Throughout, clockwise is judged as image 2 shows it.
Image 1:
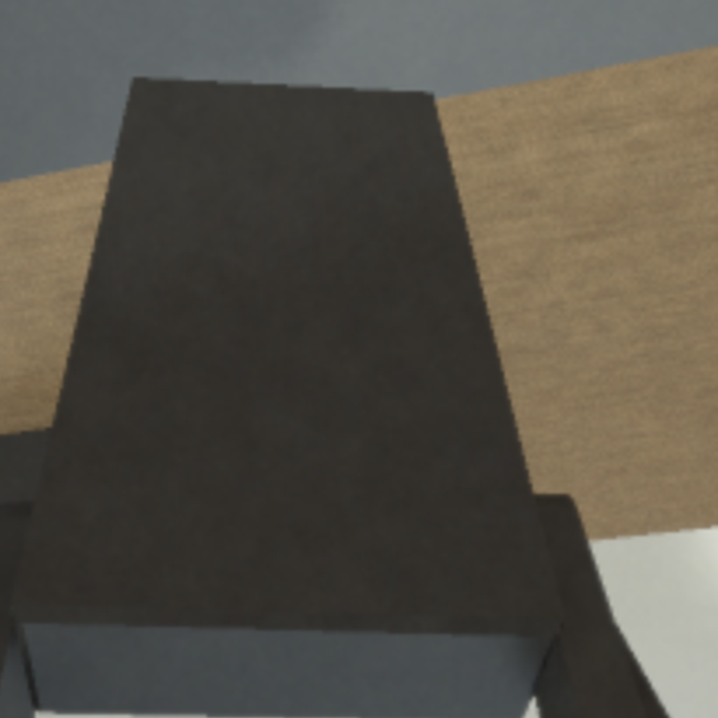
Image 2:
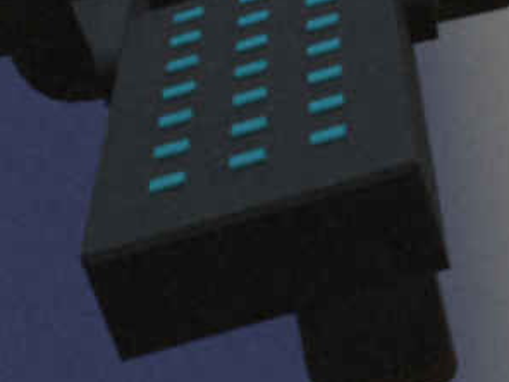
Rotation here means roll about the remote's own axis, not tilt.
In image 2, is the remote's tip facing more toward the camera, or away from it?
toward
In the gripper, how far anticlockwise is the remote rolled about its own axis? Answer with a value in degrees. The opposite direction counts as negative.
+4
